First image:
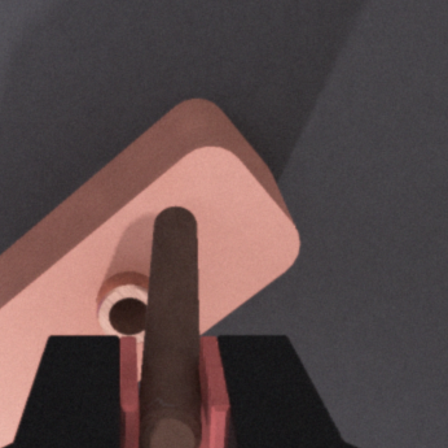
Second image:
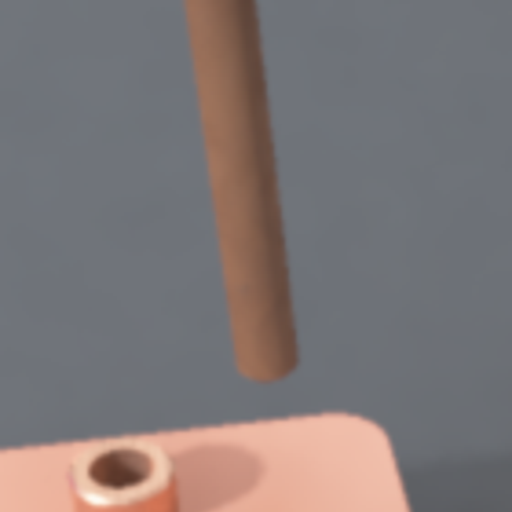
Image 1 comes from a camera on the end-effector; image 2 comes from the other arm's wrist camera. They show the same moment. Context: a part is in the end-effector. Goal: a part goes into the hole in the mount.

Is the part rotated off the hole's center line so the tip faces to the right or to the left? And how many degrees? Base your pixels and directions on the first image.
Right, 4°
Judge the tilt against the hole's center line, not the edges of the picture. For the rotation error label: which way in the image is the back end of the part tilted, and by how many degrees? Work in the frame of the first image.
Left, 4°
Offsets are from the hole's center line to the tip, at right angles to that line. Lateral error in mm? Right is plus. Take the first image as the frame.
8.3 mm
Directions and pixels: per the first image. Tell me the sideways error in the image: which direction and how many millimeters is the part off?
Right, 8.3 mm
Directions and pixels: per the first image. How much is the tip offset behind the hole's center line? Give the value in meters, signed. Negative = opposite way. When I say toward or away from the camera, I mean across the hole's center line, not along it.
-0.0166
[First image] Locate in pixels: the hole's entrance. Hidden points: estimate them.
(129, 316)
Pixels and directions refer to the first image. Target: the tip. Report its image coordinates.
(175, 225)
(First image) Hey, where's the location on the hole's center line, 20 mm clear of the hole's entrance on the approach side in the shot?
(131, 377)
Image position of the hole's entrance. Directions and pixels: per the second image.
(121, 468)
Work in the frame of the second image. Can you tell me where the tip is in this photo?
(268, 368)
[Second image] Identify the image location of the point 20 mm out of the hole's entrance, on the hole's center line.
(98, 301)
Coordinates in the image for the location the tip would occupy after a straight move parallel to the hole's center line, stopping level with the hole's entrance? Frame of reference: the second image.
(270, 402)
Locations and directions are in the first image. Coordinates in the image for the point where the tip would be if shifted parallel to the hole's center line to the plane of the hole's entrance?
(174, 215)
